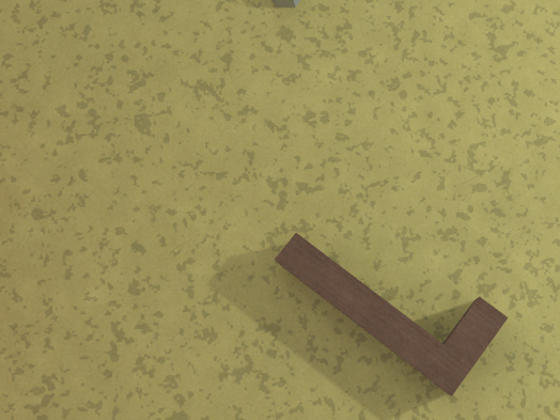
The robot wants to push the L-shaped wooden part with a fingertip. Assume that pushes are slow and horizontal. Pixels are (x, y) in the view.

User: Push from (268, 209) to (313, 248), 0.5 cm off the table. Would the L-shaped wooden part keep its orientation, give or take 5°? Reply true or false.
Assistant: true
